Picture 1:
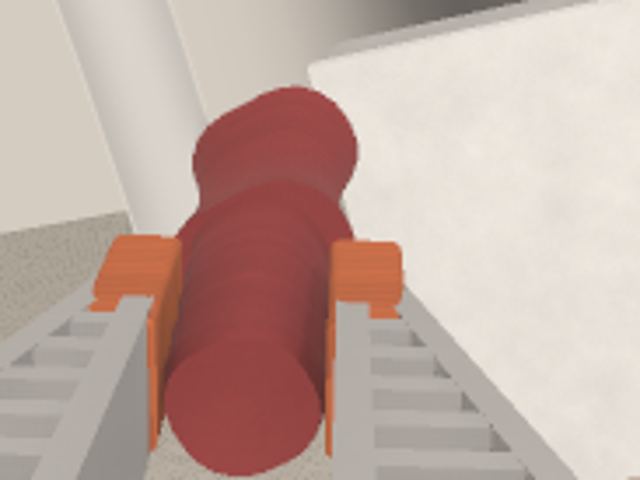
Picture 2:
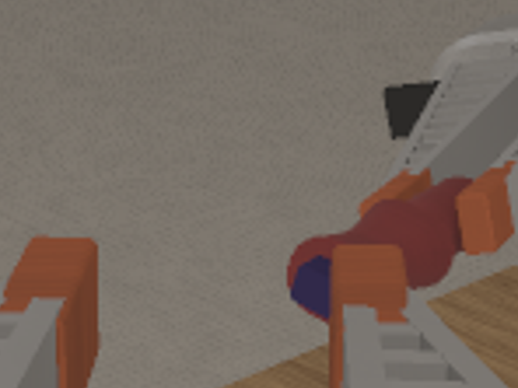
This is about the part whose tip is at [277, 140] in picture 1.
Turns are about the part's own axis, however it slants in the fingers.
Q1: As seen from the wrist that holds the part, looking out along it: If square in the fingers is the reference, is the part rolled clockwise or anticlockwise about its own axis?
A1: anticlockwise
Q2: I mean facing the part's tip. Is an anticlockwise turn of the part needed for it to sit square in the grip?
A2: yes
